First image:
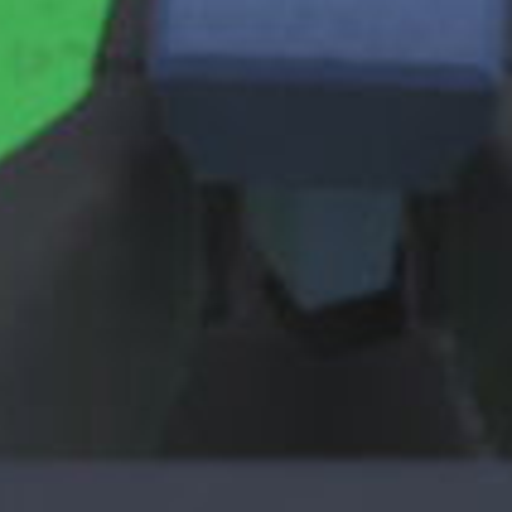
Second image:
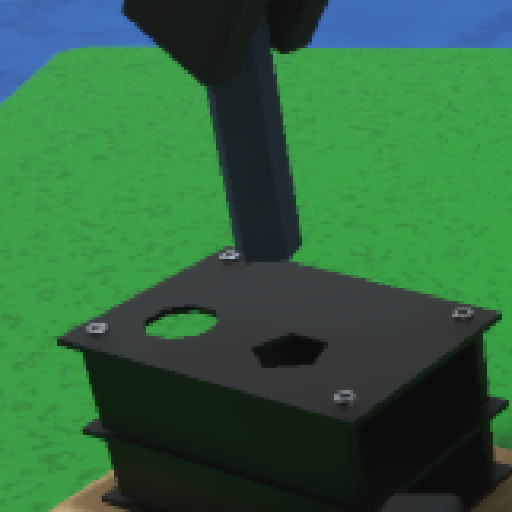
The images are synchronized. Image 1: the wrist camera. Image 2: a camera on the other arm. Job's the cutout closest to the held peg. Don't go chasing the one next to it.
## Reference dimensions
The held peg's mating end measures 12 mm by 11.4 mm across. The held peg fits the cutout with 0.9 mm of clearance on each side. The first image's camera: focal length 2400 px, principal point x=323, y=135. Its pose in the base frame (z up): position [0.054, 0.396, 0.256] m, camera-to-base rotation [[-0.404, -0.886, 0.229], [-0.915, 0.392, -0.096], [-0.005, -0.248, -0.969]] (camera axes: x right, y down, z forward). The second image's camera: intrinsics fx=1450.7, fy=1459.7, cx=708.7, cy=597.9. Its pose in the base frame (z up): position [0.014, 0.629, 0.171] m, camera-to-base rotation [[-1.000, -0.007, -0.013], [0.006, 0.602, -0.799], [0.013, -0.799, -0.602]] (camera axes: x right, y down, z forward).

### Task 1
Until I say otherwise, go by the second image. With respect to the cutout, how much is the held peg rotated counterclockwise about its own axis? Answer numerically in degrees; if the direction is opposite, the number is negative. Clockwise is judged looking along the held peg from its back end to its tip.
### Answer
0

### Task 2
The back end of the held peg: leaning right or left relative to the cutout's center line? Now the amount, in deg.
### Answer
0°

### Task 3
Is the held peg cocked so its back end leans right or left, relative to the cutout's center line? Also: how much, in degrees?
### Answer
0°

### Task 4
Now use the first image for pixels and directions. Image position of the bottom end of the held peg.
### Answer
x=329, y=239

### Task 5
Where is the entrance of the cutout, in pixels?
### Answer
x=338, y=287

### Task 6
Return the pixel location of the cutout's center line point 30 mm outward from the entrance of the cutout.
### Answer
x=338, y=216

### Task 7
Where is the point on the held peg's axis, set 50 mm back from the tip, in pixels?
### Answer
x=330, y=77

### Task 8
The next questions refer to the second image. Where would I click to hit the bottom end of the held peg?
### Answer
x=268, y=250

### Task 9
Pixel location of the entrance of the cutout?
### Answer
x=289, y=350

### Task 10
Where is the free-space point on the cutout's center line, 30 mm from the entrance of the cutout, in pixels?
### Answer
x=262, y=198

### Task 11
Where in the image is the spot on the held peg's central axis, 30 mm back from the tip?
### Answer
x=239, y=83

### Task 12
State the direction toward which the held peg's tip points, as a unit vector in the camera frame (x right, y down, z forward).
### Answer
[-0.02, 0.80, 0.60]

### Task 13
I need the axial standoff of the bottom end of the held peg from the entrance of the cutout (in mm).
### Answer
20.5 mm

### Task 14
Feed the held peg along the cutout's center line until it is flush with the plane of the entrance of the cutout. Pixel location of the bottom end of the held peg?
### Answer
x=286, y=352

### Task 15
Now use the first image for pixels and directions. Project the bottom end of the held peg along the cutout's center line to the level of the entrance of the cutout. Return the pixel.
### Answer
x=329, y=286
